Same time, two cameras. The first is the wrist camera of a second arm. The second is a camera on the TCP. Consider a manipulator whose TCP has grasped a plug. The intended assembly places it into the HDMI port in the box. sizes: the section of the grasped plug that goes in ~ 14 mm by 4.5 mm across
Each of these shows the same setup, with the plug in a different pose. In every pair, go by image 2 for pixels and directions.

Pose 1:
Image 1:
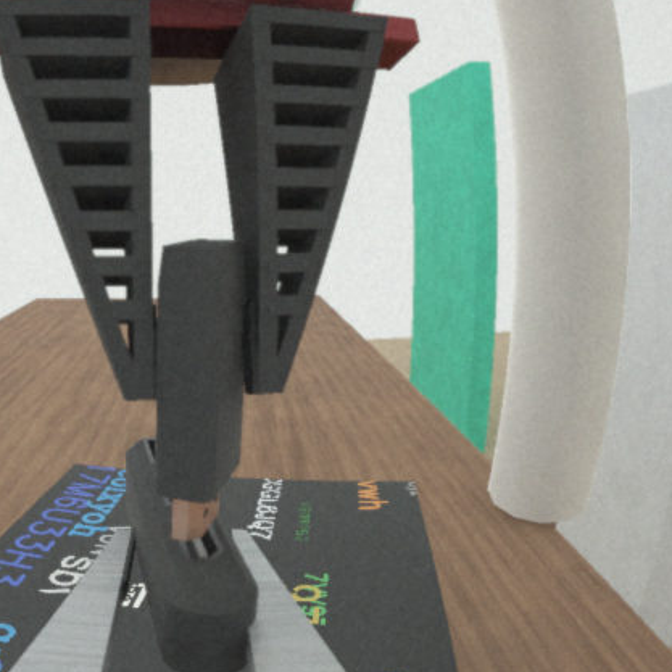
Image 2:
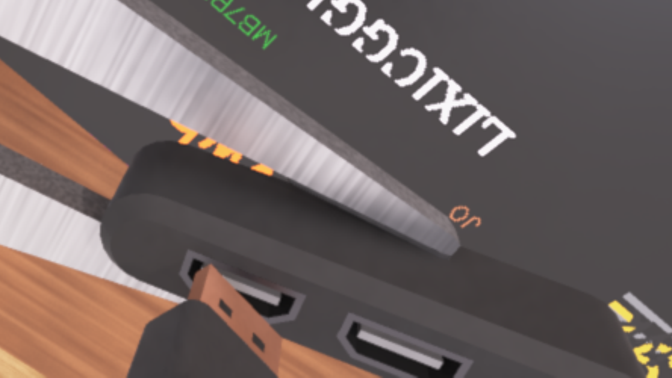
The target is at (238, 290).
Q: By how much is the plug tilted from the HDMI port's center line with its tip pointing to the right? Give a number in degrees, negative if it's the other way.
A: 1
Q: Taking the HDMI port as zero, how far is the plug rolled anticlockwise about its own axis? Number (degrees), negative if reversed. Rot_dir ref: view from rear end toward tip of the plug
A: -30

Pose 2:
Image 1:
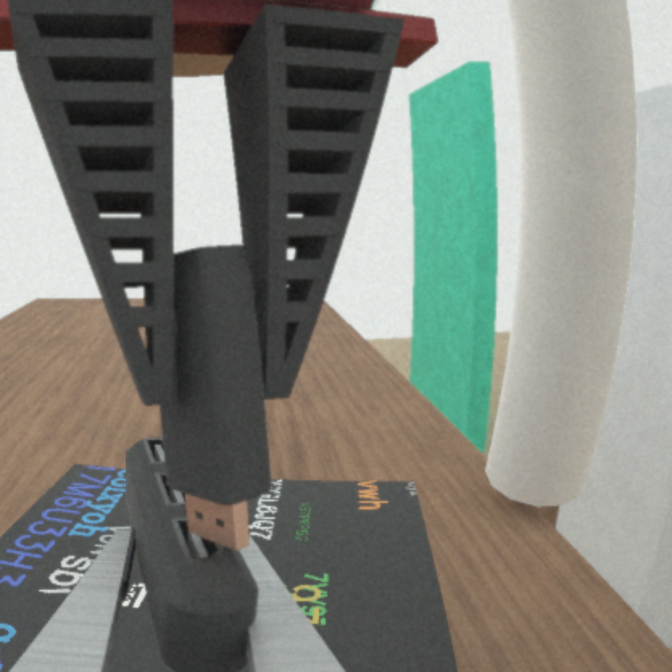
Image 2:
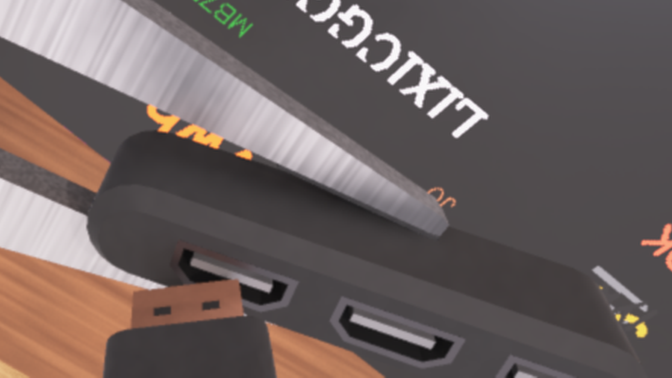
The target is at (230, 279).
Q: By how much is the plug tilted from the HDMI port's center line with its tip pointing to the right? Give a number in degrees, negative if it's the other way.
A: -11
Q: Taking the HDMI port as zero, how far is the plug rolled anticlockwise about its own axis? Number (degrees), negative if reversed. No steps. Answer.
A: 23

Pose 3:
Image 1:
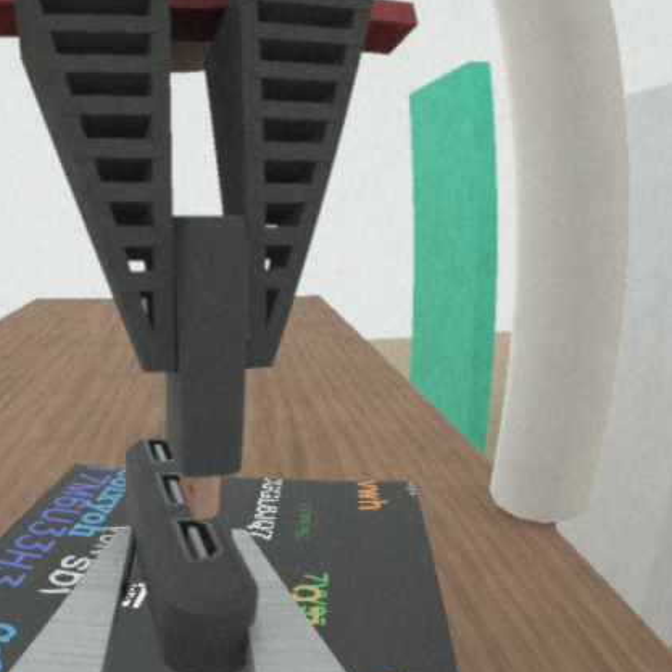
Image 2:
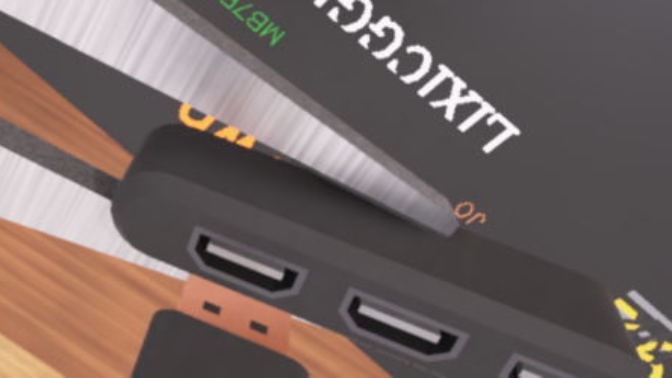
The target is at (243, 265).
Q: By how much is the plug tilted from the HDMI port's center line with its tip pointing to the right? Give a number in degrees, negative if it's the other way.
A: 0
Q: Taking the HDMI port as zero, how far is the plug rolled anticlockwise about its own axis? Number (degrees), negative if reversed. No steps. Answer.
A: 0

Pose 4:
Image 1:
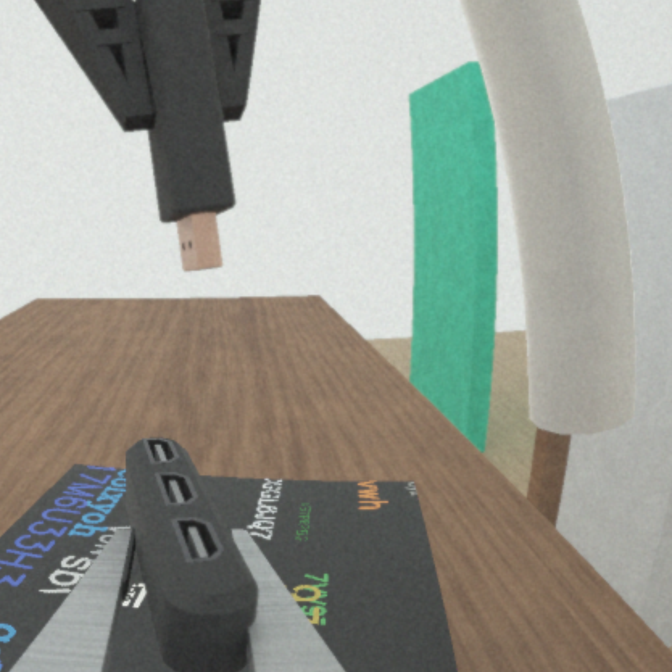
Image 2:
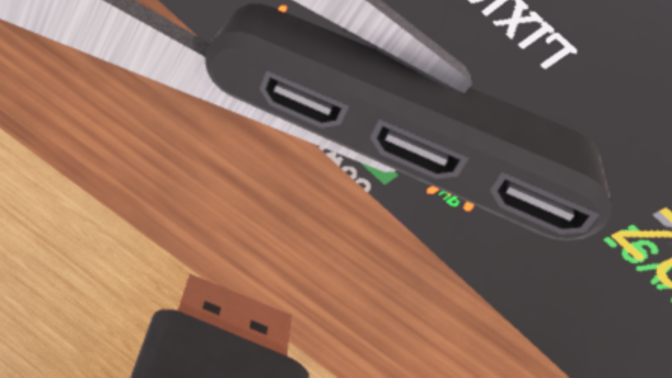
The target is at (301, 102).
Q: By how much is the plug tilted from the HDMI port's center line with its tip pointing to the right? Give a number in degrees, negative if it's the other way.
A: -7
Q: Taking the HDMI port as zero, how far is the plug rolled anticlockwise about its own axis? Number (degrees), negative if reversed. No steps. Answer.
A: 0

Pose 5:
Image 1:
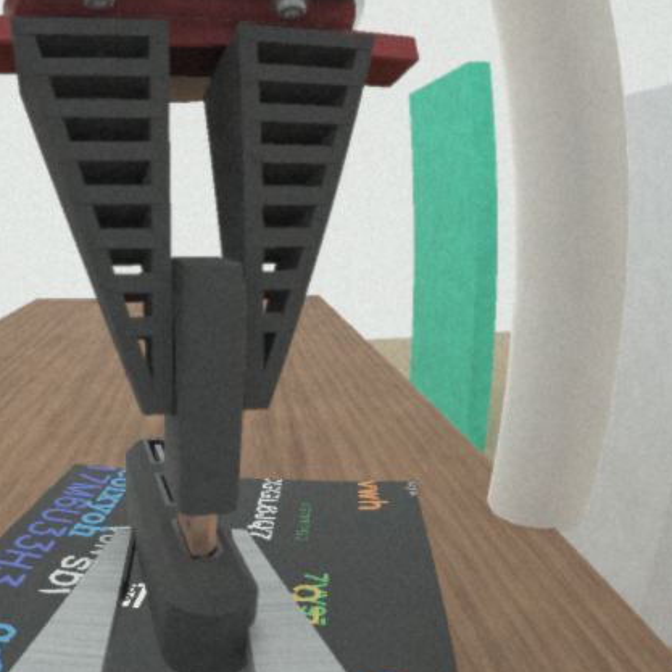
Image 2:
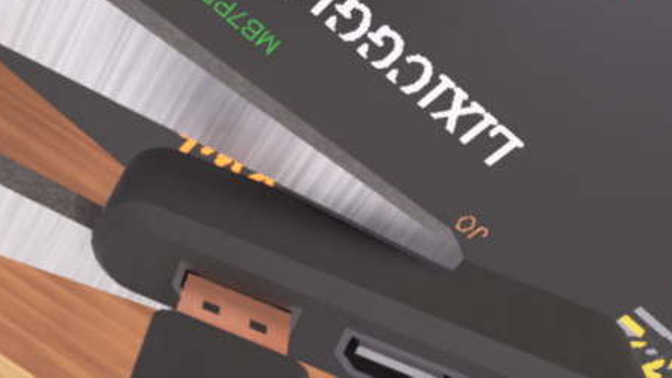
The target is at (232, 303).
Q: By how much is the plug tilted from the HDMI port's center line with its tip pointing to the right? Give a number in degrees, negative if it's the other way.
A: 0
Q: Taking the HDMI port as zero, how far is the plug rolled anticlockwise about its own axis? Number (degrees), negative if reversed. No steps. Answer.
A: 0

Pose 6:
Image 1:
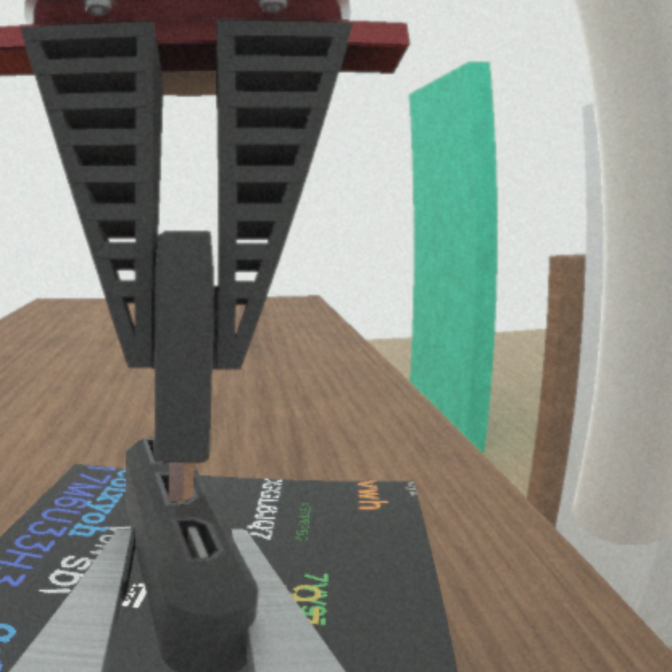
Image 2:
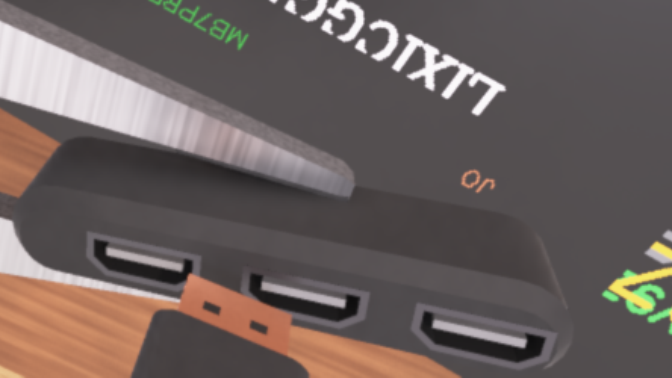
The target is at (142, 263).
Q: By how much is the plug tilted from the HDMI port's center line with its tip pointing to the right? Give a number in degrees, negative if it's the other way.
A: 0
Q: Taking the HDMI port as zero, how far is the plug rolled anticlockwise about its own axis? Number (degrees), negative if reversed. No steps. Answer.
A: -13
